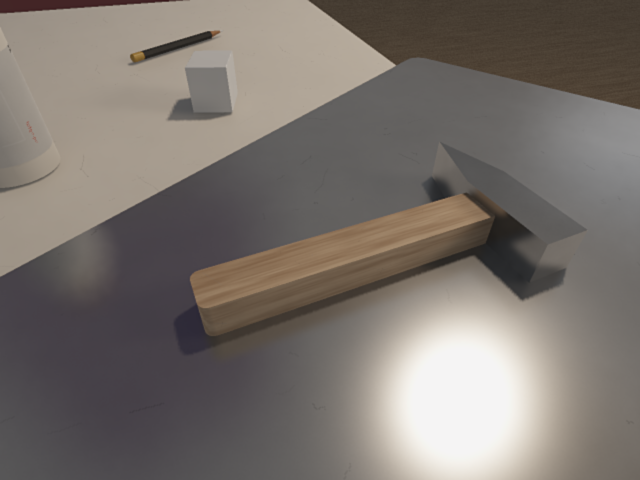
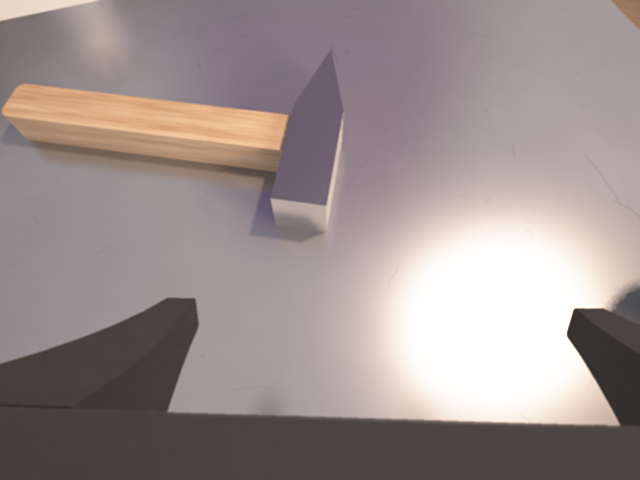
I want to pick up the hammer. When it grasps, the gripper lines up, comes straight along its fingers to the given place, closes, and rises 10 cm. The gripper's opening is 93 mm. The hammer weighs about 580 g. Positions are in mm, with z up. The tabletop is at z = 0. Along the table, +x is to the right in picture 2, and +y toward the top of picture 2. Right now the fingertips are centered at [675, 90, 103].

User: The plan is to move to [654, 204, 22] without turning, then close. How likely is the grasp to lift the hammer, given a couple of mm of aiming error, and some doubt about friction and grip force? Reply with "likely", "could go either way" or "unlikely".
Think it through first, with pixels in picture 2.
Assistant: Open fingertips: [225, 150] and [397, 153]
Their height above the table: 22 mm
Way in: clear.
The fingers overlap it by 14 mm from their tips.
Width at the pads: 30 mm
Once gripped, the pads press on it about 5° from head-on.
Weight: about 580 g
Center of mass: [298, 147]
The pads can hold that.
Answer: likely

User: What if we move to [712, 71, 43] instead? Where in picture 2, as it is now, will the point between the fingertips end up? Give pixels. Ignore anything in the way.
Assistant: [467, 414]

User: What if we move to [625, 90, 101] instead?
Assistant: [183, 319]
